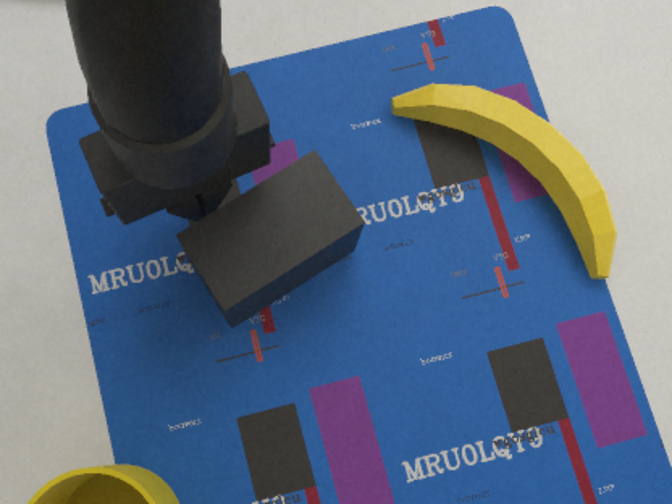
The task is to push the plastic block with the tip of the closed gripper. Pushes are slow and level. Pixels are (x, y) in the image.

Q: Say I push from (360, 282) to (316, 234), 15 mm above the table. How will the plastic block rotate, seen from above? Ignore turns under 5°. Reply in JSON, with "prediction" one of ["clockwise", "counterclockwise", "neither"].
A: {"prediction": "counterclockwise"}
